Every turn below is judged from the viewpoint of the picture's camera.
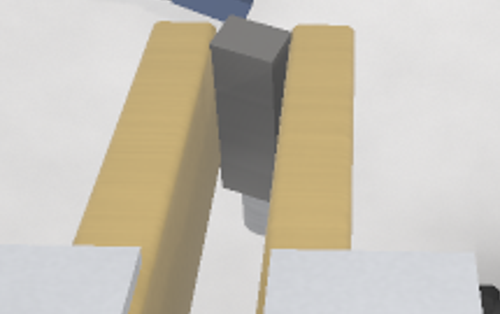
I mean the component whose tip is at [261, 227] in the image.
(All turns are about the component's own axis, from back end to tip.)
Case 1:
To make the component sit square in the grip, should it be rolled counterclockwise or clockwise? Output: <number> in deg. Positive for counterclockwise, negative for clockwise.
21
